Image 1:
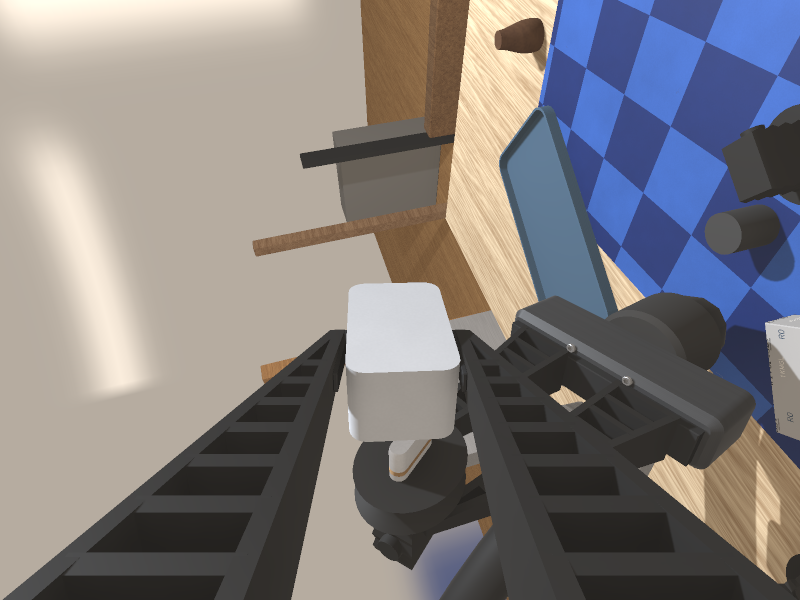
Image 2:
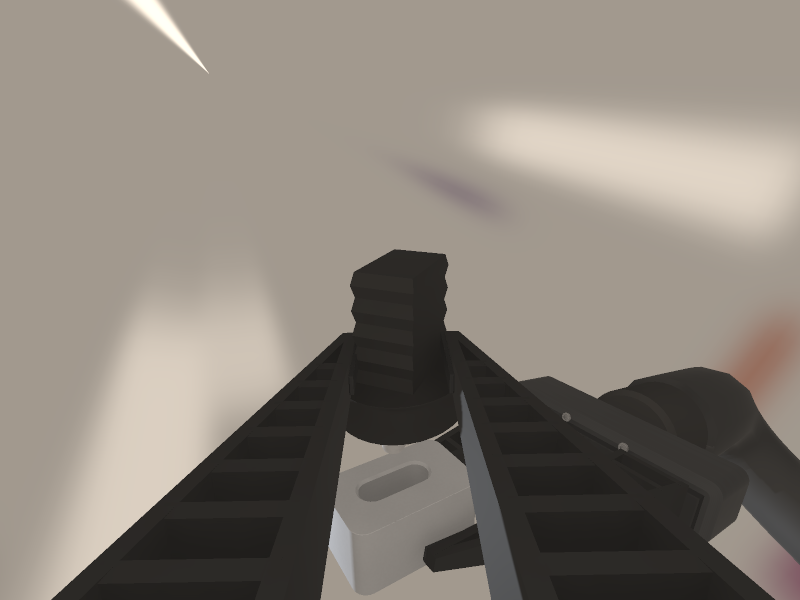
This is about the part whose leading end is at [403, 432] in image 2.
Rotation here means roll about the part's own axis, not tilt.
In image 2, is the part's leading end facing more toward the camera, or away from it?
away
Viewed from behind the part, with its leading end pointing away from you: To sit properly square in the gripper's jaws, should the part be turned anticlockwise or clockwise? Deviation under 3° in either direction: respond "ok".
anticlockwise
